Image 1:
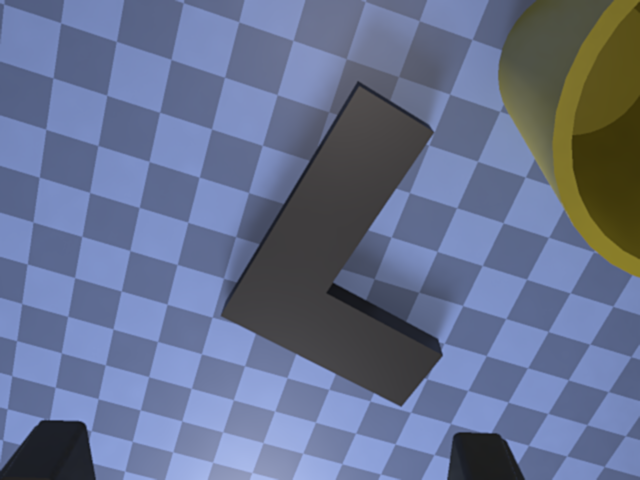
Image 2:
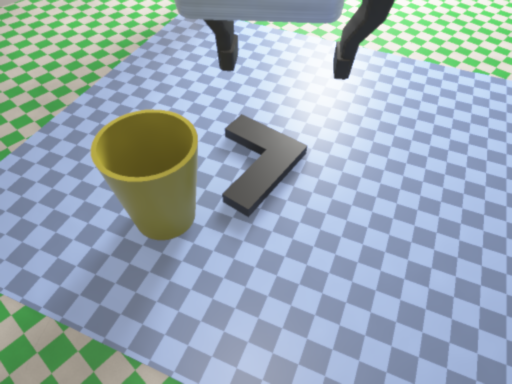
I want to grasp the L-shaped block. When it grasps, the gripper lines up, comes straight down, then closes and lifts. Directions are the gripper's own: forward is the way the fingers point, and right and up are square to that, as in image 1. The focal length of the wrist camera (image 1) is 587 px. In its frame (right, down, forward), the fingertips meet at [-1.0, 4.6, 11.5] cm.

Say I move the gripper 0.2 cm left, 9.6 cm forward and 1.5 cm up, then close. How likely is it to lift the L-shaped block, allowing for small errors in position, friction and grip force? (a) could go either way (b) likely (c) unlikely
b
